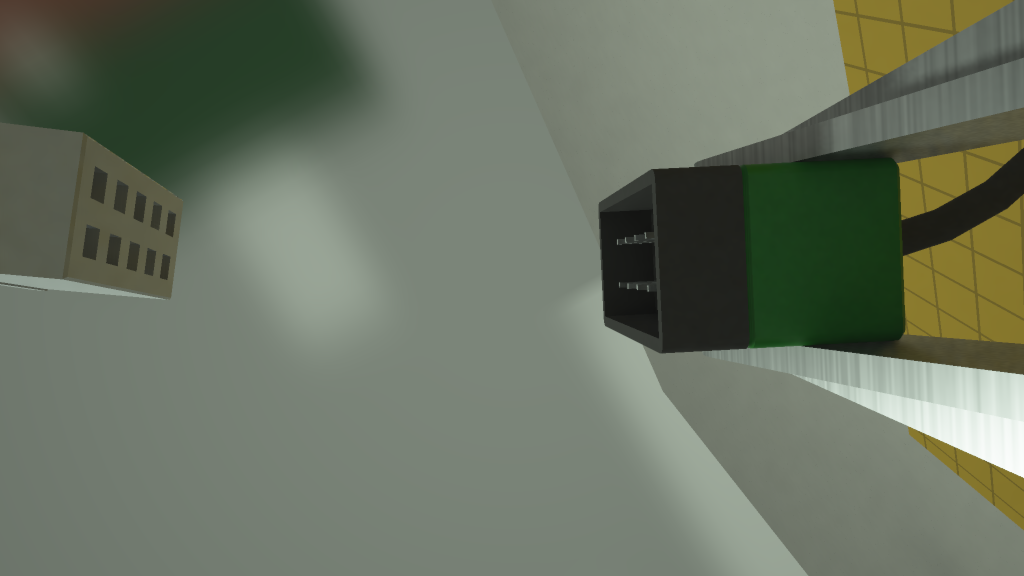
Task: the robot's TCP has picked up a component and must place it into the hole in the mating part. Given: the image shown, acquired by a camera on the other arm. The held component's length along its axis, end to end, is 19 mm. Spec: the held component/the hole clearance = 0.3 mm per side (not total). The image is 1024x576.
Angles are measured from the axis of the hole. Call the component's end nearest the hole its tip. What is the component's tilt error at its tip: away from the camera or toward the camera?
The tip is off by 7° away from the camera.
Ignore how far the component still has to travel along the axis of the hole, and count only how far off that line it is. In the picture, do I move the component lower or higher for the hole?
Move it lower in the picture.
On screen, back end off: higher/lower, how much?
Higher, 9°
